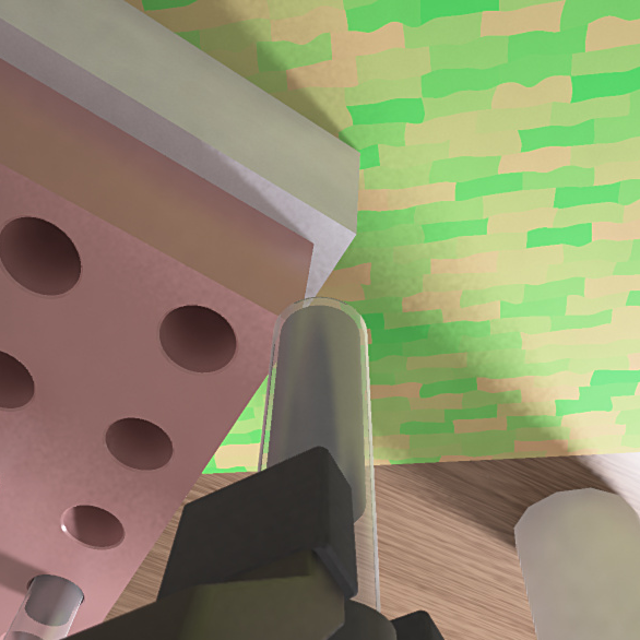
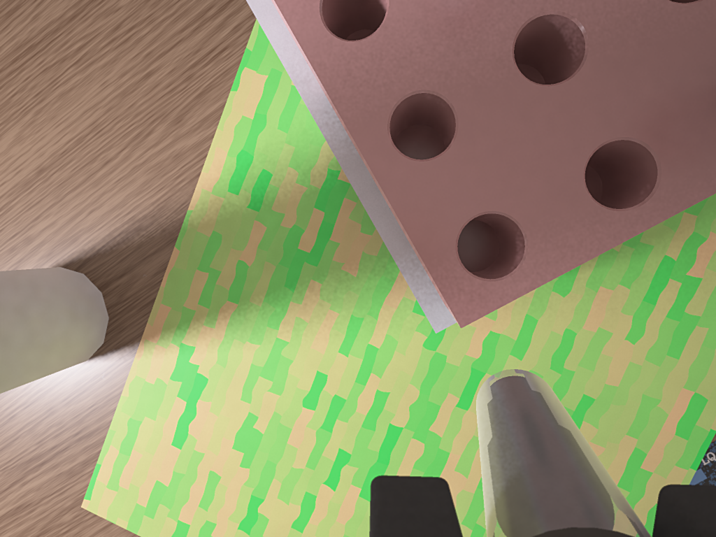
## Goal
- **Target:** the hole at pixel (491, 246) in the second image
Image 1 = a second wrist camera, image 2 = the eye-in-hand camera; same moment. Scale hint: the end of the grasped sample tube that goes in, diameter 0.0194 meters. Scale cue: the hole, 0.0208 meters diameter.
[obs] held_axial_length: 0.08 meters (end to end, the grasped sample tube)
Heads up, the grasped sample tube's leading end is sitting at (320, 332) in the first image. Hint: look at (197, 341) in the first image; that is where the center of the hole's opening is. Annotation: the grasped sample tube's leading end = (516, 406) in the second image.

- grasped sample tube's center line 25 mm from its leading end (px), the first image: (317, 418)
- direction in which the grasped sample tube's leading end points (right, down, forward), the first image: [0.04, -0.71, 0.70]
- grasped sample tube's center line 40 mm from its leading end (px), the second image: (546, 494)
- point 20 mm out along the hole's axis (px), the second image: (507, 246)
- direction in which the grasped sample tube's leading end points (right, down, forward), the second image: [0.25, -0.02, 0.97]
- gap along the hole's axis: 28.8 mm
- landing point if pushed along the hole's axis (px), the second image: (491, 371)
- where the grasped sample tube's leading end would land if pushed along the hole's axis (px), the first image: (327, 273)

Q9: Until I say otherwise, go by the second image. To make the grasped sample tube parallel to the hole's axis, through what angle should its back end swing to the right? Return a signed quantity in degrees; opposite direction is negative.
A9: 8.0

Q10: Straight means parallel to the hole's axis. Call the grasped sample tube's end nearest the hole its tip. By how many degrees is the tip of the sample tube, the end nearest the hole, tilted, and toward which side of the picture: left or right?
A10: 8.0° to the right

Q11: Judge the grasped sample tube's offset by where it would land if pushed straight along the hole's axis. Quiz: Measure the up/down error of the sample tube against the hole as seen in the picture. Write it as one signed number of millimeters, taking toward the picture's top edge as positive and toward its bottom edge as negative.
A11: -40.0 mm

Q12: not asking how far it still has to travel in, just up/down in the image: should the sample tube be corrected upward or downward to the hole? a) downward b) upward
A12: b
